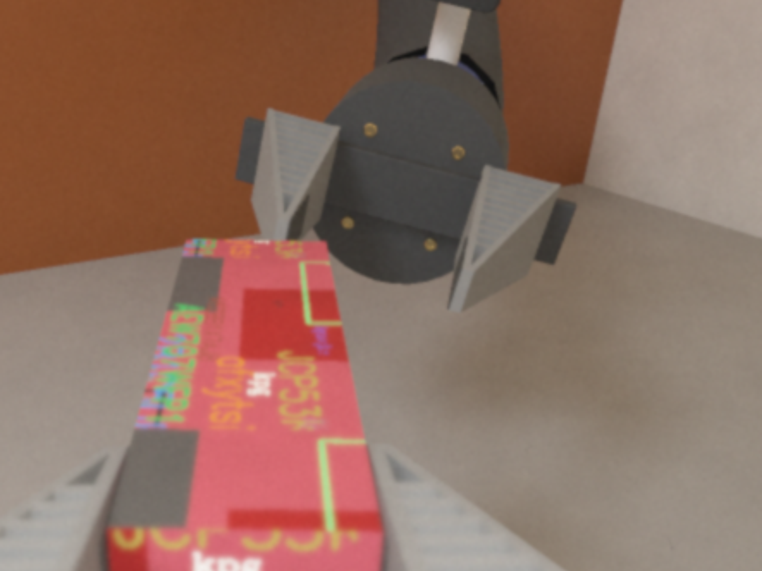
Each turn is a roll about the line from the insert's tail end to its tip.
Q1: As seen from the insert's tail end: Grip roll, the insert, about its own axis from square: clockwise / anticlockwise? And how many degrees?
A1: 2° clockwise
